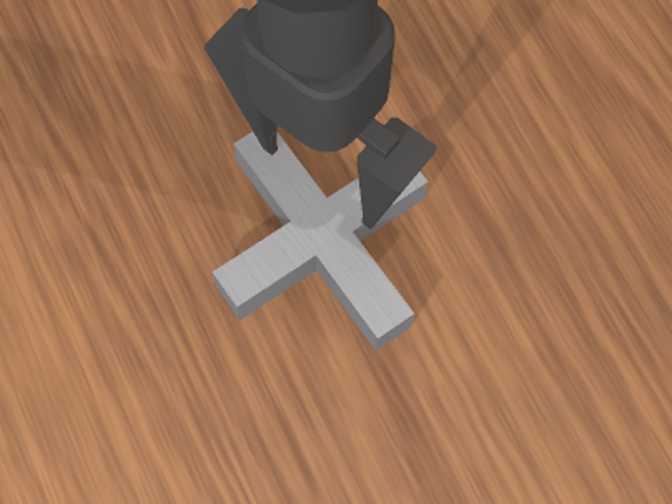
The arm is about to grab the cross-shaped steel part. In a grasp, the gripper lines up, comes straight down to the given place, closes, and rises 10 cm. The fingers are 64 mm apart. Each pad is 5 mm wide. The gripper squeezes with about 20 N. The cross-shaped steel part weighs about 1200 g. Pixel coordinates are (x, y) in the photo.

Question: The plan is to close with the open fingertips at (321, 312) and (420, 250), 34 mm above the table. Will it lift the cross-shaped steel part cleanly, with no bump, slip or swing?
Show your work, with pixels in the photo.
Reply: Way in: clear.
Between the pads: nothing. They close 8 mm short of it.
Answer: No.
